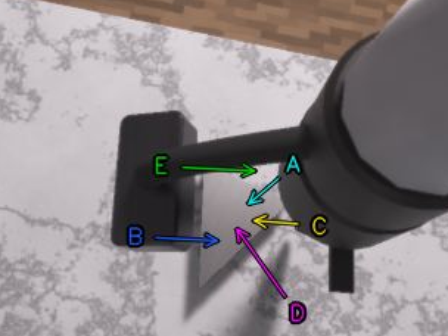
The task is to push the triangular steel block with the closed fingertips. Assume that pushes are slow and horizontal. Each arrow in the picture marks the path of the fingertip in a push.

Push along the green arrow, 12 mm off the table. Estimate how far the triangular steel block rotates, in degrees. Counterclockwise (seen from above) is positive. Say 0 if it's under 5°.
-44
